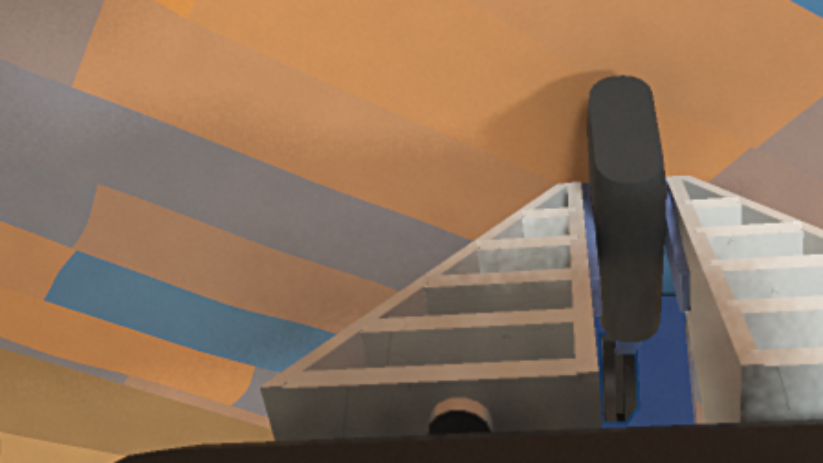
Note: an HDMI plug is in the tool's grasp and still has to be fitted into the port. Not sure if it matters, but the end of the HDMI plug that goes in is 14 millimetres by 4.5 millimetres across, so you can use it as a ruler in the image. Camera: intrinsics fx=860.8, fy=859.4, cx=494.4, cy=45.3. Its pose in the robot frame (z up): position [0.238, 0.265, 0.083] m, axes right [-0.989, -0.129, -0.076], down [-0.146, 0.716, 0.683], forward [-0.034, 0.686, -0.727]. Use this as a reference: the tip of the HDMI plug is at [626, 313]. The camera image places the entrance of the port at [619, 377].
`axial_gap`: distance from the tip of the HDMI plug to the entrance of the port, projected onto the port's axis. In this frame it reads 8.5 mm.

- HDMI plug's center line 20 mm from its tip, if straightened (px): [622, 242]

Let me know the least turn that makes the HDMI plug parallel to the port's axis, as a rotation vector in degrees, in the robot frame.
[2, 1, 1]
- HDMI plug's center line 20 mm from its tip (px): [625, 247]

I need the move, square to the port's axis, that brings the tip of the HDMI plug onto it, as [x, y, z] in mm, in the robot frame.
[1.6, 0.4, 6.7]
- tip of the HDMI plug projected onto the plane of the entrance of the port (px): [627, 339]

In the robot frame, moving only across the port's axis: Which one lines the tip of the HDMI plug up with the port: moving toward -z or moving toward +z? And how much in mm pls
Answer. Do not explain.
+z, 7 mm

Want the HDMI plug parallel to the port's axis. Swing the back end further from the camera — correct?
yes

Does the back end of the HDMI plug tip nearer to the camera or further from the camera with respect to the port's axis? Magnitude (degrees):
nearer, 2.4 deg

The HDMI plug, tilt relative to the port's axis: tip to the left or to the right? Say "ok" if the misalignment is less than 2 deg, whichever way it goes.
ok
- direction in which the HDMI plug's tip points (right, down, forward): [0.11, 0.70, 0.70]

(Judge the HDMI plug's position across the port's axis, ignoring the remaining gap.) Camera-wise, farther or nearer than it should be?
Farther

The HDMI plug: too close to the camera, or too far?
Too far

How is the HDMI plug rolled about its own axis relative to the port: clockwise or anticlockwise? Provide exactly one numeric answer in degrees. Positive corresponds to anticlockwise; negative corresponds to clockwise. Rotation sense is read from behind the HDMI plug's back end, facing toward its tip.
3.9

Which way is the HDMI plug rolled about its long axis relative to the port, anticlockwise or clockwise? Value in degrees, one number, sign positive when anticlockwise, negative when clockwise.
3.9
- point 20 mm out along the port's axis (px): [614, 313]

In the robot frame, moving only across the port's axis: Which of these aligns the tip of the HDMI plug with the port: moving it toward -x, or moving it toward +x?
+x
